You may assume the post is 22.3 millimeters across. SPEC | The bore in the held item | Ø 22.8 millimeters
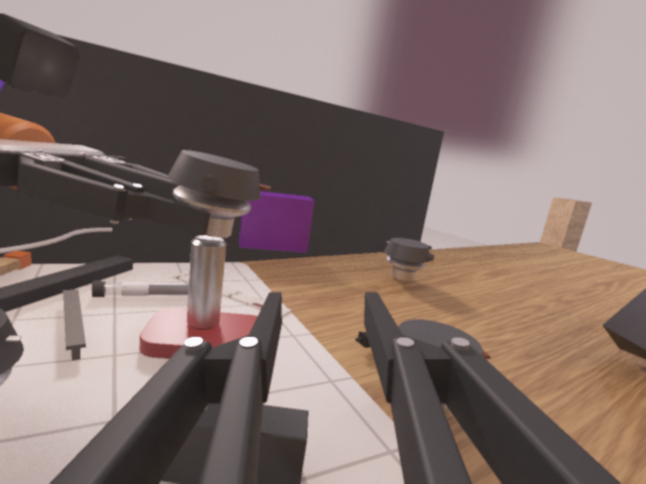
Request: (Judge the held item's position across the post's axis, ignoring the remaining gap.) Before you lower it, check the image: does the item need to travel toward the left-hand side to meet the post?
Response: No
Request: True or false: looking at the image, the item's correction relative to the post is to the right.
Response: True
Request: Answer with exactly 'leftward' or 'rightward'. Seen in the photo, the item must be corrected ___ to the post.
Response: rightward
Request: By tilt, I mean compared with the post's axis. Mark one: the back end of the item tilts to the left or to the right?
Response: right
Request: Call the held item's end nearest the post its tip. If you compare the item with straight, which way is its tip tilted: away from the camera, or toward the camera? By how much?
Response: Away from the camera, 3 degrees
